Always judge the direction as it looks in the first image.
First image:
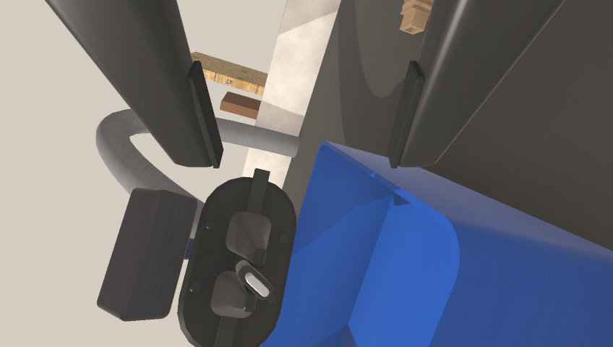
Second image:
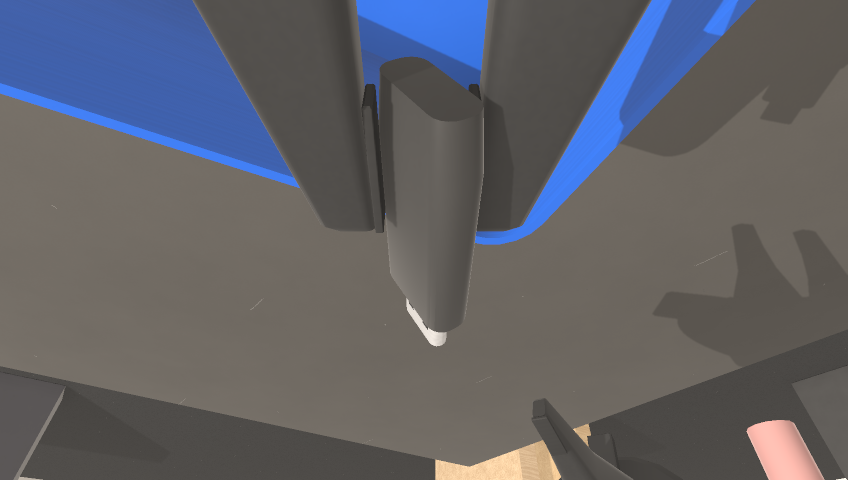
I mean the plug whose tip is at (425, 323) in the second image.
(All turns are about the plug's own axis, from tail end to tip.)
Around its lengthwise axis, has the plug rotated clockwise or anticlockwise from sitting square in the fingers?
clockwise

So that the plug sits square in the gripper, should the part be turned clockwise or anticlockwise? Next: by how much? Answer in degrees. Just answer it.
anticlockwise, 31°
